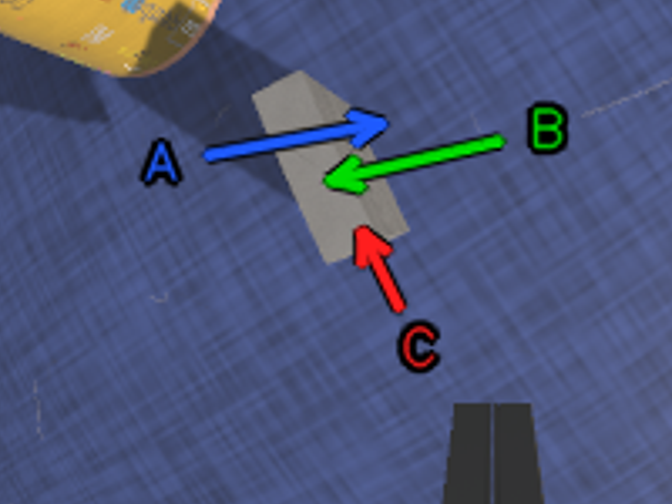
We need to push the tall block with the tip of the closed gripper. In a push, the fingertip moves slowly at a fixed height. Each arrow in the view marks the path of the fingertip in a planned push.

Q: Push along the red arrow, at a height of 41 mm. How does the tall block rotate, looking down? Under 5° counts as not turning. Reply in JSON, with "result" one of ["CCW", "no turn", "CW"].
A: {"result": "no turn"}

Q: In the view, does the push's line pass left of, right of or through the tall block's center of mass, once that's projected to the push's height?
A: Through it

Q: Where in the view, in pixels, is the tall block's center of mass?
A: [340, 172]

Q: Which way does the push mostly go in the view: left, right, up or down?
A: up
